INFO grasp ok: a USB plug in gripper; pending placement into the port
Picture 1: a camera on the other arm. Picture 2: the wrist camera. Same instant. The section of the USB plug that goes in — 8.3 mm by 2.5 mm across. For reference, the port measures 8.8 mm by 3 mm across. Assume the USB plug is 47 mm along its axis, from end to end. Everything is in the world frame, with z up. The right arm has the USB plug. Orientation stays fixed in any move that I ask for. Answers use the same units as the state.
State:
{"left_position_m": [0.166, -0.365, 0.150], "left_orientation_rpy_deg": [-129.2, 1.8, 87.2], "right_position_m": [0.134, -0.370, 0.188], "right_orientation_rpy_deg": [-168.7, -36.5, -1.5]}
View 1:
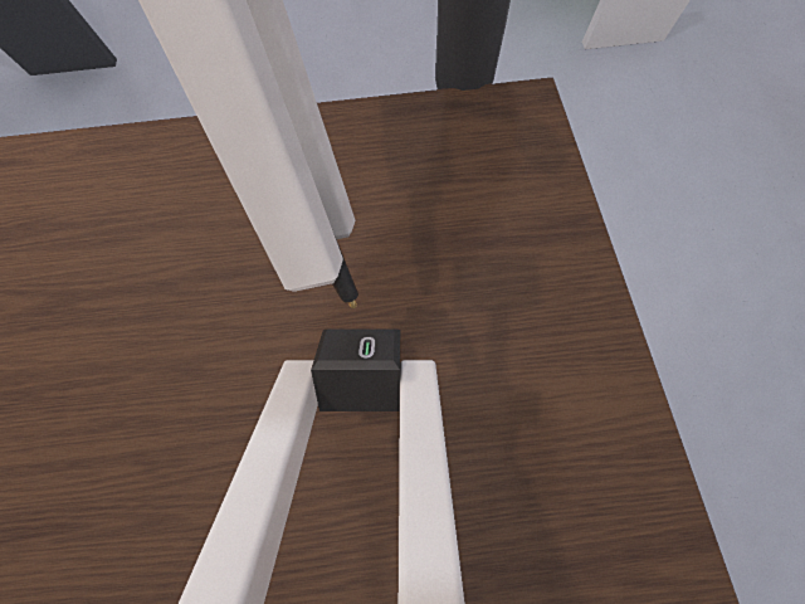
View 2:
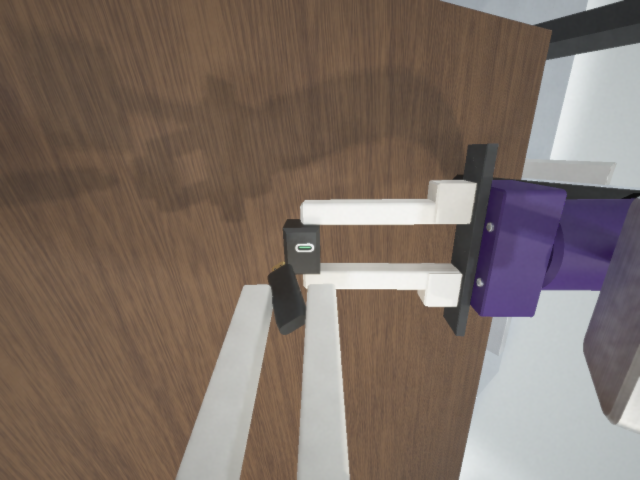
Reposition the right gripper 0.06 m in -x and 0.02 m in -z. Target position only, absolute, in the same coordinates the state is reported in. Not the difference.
[0.074, -0.370, 0.168]
